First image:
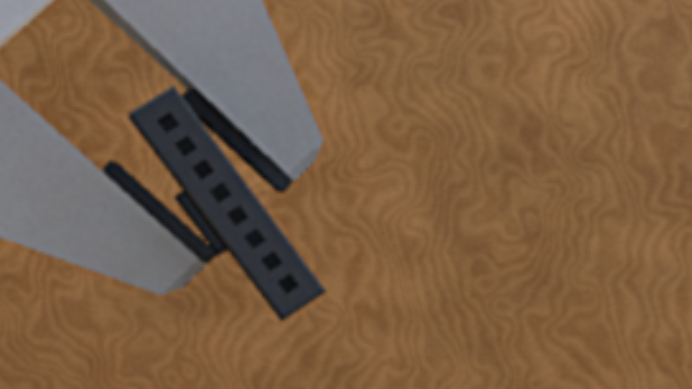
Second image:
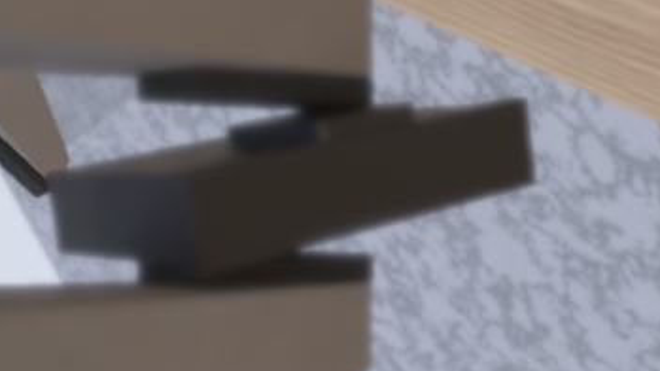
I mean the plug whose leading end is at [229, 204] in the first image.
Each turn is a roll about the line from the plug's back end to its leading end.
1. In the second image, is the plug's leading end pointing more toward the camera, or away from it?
Away
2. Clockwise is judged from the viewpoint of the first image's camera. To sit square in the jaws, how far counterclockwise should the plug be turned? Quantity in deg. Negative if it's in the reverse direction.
11
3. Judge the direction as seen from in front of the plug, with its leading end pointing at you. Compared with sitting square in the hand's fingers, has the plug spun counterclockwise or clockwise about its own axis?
Clockwise
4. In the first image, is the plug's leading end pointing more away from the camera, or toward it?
Toward
